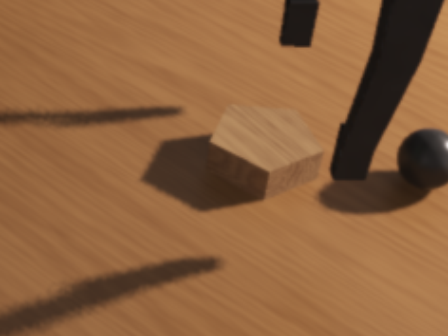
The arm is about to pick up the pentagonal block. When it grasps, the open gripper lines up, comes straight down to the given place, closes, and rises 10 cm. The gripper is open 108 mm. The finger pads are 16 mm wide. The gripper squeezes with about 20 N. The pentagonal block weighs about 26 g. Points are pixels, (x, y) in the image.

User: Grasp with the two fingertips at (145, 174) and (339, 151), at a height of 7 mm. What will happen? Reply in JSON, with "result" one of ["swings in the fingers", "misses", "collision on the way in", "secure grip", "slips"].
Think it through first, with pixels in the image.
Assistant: Way in: clear.
The fingers overlap it by 12 mm from their tips.
Width at the pads: 55 mm
Once gripped, the pads press on it about 20° from head-on.
Weight: about 26 g
Center of mass: (262, 149), 7 mm horizontally from the middle of where it's gripped
The pads can hold that.
Answer: {"result": "secure grip"}
